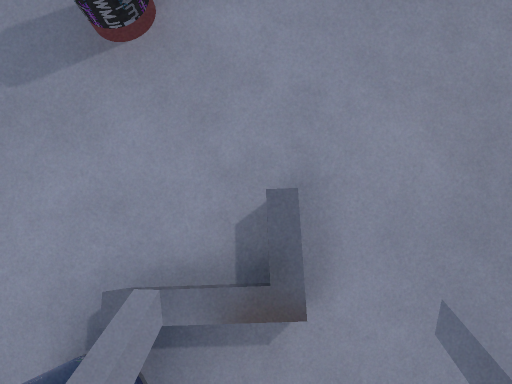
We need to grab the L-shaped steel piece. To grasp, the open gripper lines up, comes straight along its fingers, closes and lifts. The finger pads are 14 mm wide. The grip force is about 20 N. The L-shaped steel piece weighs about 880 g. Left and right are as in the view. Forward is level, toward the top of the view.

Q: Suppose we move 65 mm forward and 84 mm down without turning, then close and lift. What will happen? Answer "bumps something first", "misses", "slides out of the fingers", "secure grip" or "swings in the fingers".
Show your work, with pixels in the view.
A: Open fingertips: (211, 185) and (354, 188)
Their height above the table: 20 mm
Way in: clear.
The fingers overlap it by 20 mm from their tips.
Width at the pads: 19 mm
Once gripped, the pads press on it head-on.
Weight: about 880 g
Center of mass: (233, 280)
That's more twist than the pads can resist.
Answer: swings in the fingers

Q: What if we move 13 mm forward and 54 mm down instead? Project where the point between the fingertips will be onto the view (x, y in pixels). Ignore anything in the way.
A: (286, 269)

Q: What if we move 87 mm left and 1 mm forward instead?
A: (46, 308)
